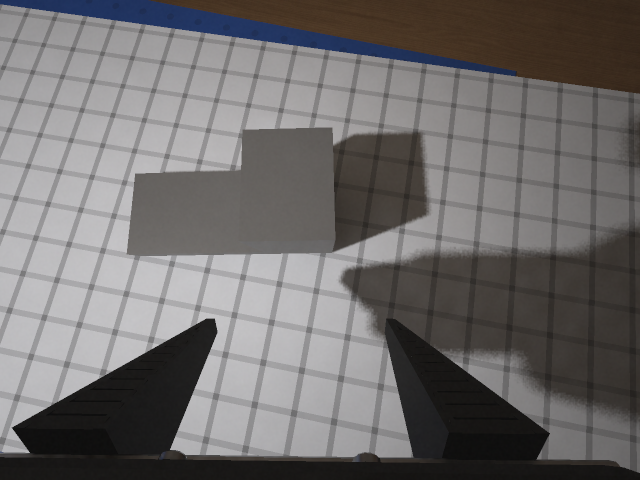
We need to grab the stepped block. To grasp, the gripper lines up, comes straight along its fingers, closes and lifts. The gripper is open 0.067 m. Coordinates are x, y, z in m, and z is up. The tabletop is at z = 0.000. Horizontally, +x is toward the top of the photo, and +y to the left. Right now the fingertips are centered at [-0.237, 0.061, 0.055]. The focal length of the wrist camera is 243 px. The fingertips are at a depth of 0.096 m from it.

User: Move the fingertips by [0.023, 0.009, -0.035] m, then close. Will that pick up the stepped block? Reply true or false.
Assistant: false

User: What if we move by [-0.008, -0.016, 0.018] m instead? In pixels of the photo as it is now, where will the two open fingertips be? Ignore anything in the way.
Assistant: [238, 364] and [451, 365]

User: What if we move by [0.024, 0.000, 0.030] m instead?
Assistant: [175, 260] and [407, 259]

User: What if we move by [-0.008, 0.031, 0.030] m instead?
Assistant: [54, 376] and [297, 377]

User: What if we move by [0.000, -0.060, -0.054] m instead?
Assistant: [352, 308] and [463, 308]

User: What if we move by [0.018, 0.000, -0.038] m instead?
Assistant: [248, 279] and [367, 279]
